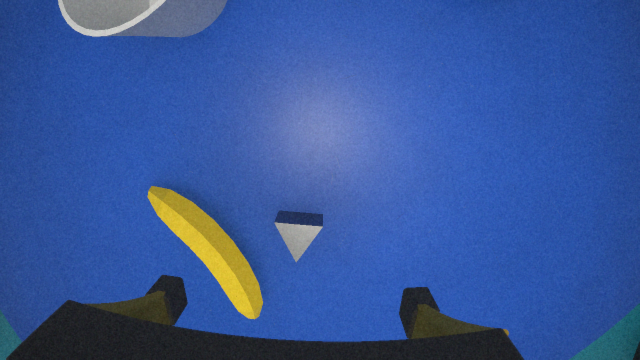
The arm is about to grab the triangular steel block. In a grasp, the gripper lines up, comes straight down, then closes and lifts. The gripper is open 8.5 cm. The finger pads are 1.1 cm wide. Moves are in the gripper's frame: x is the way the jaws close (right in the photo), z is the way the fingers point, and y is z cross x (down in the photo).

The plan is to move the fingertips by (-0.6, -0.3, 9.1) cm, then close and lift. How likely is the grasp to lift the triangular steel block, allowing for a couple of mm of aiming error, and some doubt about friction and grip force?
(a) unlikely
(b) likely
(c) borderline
c
